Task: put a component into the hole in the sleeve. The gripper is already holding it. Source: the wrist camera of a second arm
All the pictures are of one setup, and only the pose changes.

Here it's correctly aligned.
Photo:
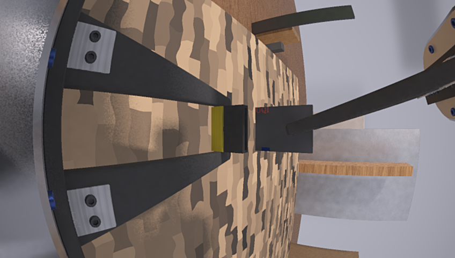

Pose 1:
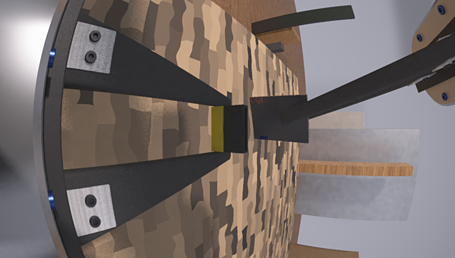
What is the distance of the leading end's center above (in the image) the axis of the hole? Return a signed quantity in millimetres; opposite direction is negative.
6.1
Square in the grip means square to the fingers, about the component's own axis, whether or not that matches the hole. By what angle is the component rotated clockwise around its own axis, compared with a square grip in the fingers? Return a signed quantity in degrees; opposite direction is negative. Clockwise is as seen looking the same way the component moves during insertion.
-17
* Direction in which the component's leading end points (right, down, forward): [-0.78, -0.05, 0.63]

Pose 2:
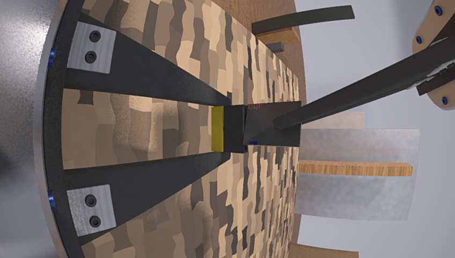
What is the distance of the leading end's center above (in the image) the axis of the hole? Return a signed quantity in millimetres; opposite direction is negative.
2.7
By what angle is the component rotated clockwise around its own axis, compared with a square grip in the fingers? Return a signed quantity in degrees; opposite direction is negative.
15
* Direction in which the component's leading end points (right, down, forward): [-0.82, 0.00, 0.57]

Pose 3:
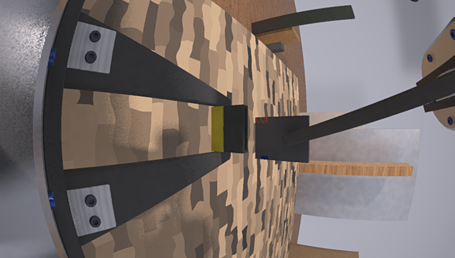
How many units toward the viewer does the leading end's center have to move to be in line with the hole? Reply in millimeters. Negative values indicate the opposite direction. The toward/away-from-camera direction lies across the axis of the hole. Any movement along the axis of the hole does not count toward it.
4.2
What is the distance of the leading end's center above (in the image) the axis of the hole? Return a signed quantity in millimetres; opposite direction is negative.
-5.2
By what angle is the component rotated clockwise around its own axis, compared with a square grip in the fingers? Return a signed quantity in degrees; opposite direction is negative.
0
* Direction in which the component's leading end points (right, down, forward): [-0.77, 0.00, 0.64]

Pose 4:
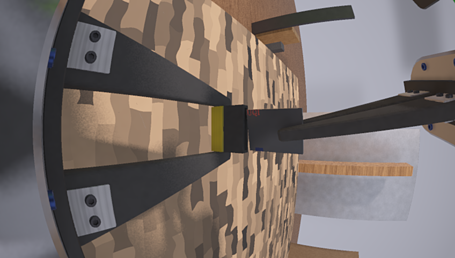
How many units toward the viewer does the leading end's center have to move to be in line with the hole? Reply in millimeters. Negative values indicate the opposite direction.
1.9
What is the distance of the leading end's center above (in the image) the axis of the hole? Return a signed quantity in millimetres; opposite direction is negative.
-0.7
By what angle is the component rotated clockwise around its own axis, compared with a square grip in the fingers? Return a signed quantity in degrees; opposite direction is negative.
1
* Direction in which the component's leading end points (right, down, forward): [-0.81, -0.02, 0.58]

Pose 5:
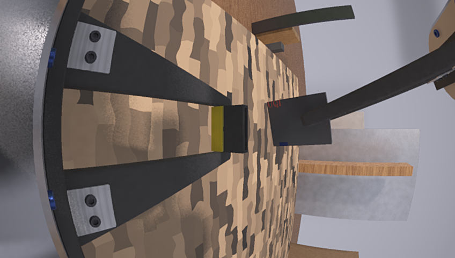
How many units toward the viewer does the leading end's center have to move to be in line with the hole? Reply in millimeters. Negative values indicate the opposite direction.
-0.1
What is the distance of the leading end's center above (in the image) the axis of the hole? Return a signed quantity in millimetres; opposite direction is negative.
2.5
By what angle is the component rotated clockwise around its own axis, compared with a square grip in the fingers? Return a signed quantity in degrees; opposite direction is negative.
-9
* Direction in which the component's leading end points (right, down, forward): [-0.73, 0.08, 0.68]

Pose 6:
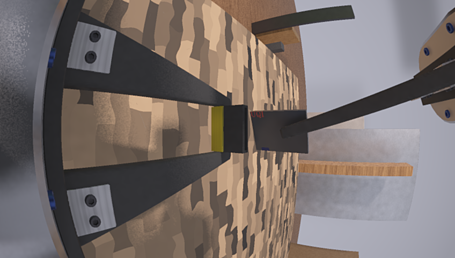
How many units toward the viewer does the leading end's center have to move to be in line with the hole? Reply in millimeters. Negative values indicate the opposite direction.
4.1
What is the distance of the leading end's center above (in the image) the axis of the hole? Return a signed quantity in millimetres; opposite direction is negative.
-1.1
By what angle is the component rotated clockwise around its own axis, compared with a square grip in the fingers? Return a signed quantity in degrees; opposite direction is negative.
-20
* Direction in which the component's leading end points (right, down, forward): [-0.81, -0.02, 0.59]

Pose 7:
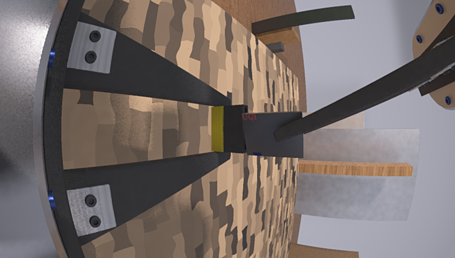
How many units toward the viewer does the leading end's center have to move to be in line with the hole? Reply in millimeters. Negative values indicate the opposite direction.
-4.1
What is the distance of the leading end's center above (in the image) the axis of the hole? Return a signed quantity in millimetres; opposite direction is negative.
-3.2
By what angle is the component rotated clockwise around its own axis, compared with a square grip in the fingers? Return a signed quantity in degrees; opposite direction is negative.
-19
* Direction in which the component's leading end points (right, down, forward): [-0.86, 0.00, 0.51]
